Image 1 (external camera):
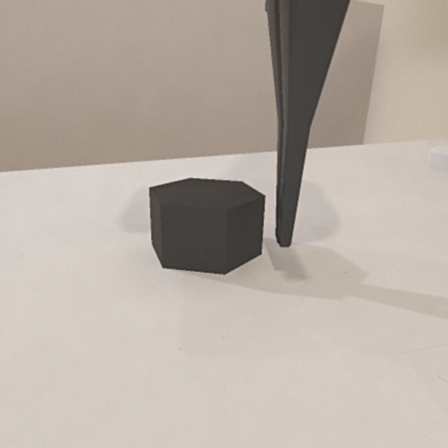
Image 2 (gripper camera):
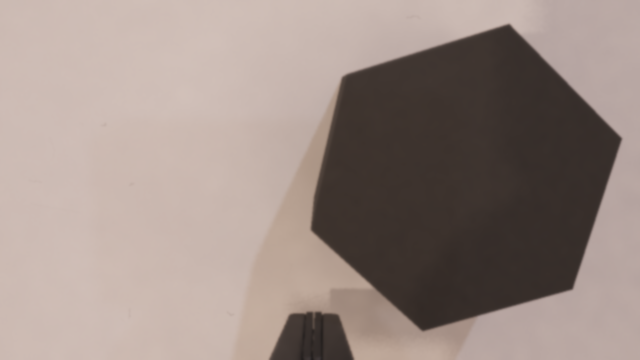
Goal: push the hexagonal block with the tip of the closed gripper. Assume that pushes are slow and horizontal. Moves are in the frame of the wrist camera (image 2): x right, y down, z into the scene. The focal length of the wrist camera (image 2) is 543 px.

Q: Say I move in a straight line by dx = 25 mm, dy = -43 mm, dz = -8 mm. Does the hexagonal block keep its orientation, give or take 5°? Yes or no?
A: No
